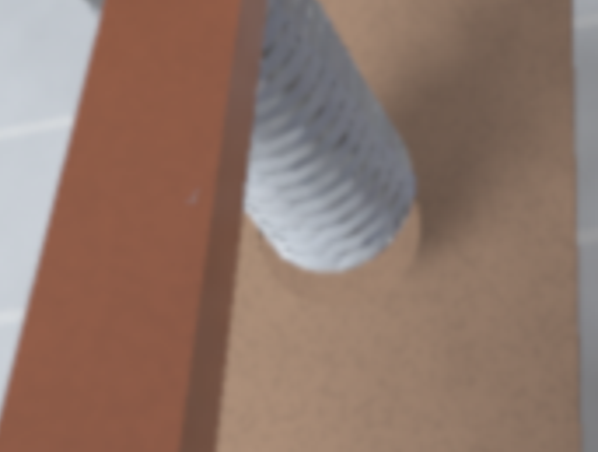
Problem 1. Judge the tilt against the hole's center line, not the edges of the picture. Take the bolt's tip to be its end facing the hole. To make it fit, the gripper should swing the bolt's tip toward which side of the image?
Left
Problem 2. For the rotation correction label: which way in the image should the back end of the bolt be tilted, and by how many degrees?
Right, 12.0°
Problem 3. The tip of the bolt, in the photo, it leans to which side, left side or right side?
right
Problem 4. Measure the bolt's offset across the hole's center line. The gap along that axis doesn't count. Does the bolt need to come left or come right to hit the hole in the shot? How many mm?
Left, 0.8 mm
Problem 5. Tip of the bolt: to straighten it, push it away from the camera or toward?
Away
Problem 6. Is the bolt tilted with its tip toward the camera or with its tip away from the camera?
It's tilted 2.5° with its tip toward the camera.
